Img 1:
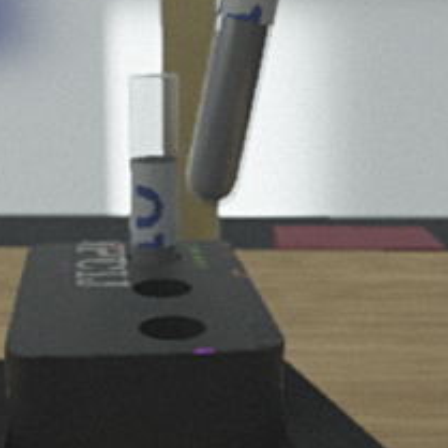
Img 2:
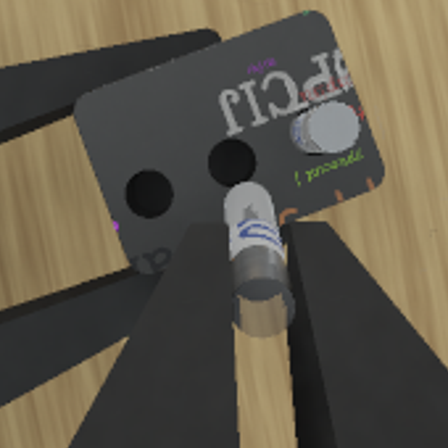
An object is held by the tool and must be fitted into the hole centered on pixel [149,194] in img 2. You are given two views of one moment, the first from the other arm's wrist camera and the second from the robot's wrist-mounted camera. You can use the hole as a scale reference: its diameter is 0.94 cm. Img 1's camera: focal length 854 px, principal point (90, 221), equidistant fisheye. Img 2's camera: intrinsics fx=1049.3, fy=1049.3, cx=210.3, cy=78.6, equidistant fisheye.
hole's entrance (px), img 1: (172, 327)
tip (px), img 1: (207, 205)
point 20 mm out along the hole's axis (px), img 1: (172, 182)
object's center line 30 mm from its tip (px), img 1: (248, 8)
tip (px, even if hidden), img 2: (247, 199)
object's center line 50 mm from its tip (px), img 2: (260, 290)
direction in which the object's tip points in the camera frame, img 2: [0.00, -0.13, 0.99]
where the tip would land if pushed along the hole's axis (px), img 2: (244, 197)
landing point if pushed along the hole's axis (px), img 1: (206, 286)
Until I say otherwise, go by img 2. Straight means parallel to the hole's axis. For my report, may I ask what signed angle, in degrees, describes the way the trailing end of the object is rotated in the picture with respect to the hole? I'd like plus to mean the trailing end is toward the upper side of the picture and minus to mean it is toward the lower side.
-11.7°
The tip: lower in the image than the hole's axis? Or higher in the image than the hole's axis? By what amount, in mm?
lower, 0.6 mm
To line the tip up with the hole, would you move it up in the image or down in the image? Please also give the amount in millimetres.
up, 0.6 mm
